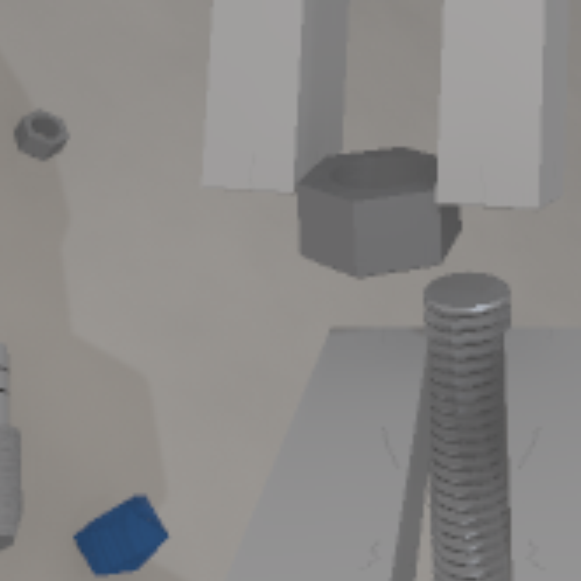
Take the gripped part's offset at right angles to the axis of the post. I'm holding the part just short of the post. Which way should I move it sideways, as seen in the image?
Right.
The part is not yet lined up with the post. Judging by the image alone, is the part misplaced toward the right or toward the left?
Toward the left
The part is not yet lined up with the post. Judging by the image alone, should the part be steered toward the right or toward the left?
Toward the right
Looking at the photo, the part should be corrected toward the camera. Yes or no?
Yes
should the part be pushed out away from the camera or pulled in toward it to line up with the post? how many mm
pulled in toward the camera, 3.8 mm
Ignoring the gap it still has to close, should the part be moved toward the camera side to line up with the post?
Yes
